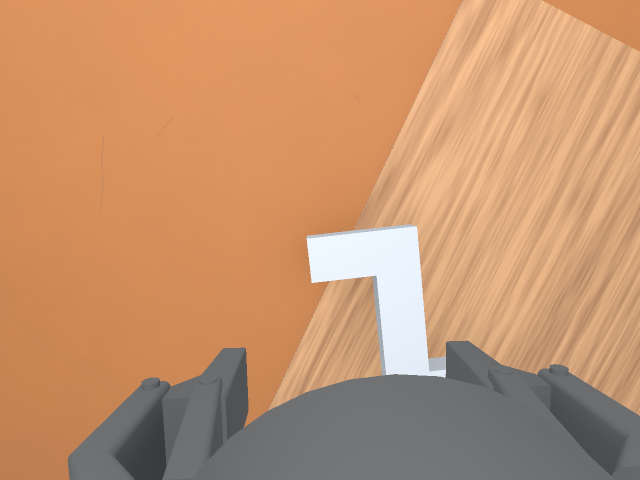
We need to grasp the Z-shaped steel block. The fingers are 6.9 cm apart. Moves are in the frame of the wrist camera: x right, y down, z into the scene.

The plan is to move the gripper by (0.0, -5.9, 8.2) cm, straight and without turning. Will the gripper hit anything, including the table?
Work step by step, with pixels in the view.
Path of the gripper's tip: (347, 376) to (336, 219)
Height above the table: 8.5 cm to -0.3 cm
After 8.0 cm, a finger hits the Z-shaped steel block at (405, 261).
Answer: Yes.
